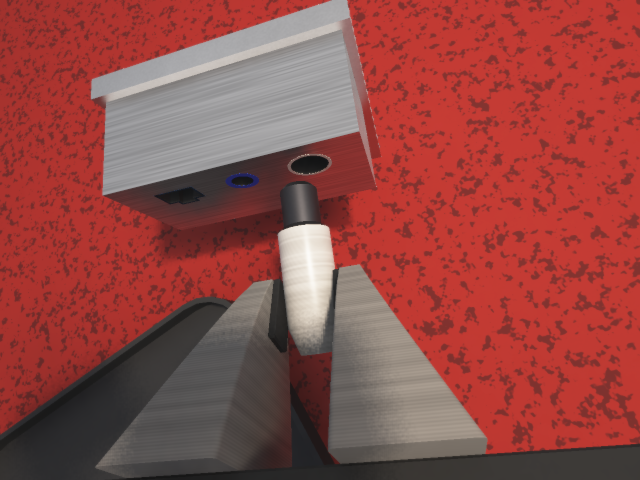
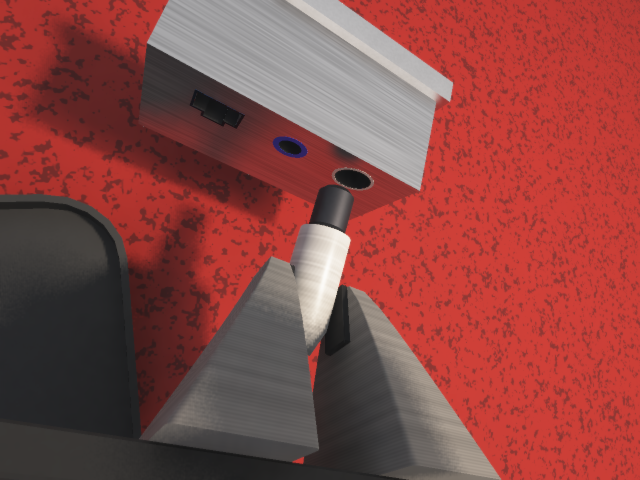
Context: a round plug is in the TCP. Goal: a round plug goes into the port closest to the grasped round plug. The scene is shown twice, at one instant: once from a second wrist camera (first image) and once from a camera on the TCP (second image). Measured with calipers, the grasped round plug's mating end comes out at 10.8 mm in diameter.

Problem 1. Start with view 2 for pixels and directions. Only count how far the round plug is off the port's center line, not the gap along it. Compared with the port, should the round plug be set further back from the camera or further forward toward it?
Further back

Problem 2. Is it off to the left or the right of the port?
left

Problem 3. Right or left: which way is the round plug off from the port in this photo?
It's off to the left.

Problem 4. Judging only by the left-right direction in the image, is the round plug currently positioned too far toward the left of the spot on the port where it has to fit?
Yes

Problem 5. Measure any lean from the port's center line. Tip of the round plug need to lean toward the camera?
No

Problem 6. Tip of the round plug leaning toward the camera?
Yes
